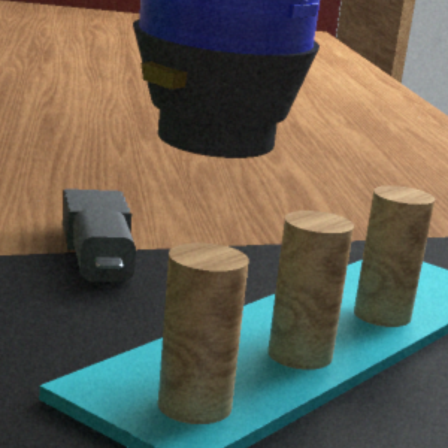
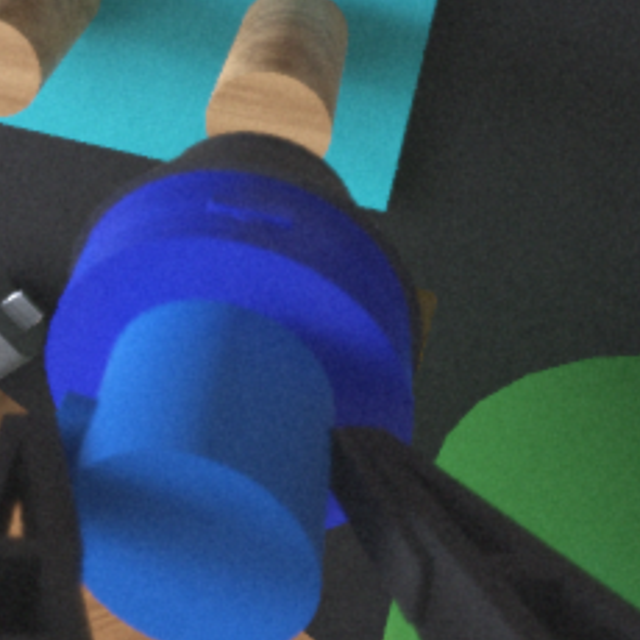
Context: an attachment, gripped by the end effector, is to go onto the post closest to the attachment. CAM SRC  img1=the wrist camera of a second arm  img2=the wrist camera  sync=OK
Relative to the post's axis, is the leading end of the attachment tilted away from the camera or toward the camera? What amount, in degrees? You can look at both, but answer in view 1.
Away, 3 deg
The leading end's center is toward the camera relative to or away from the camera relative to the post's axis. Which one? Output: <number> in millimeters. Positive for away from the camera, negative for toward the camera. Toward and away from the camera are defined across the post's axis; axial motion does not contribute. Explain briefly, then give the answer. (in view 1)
View 1: leading end at [216, 140], post at [209, 256]
View 2: leading end at [253, 218], post at [266, 127]
Let g be the gap along the axis, d the offset away from view 1's camera, and s the offset to the right in view 1
s ≈ -0.9 mm
In view 1 it looks 29.4 mm out along the axis: 0.94 g + 0.34 d = 29.4
In view 2 it looks 1.9 mm across the axis (right is positive): -0.72 d - 0.69 s = 1.9
Solving: g = 31.9 mm, d = -1.8 mm
Final answer: -1.8
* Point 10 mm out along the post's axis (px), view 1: [212, 220]
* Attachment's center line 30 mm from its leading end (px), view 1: [228, 17]
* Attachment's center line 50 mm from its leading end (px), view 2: [210, 430]
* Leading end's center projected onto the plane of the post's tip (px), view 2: [278, 127]
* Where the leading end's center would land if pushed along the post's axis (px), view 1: [205, 258]
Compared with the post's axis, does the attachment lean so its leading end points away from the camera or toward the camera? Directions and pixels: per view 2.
Away
